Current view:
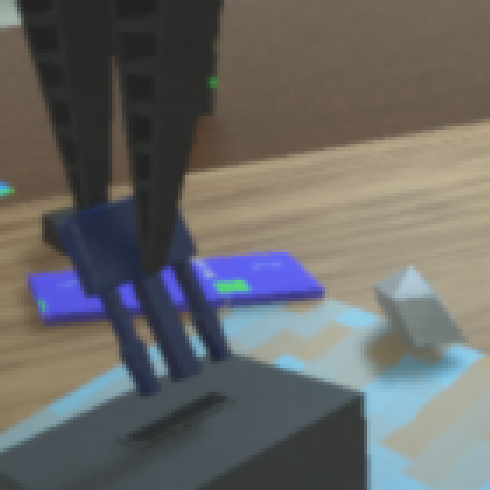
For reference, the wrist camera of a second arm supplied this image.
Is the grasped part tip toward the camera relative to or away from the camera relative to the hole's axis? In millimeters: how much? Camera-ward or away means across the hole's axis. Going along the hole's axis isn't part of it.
Away, 1.9 mm
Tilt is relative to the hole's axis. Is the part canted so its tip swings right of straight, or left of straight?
Right
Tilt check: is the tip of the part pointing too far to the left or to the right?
right
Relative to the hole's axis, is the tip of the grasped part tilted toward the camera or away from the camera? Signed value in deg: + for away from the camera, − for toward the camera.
-19
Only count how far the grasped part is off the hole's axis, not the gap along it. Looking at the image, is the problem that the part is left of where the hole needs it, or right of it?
It's right of it.
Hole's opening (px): [178, 416]
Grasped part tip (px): [188, 376]
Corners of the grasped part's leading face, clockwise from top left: [140, 398], [220, 359], [233, 355], [153, 395]
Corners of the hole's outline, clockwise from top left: [123, 436], [213, 391], [230, 397], [140, 444]
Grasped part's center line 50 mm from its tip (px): [116, 211]
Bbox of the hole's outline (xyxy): [123, 391, 230, 444]
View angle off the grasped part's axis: 84 degrees
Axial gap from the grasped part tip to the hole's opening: 11.1 mm
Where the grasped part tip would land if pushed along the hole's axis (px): [191, 412]
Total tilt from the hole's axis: 25 degrees
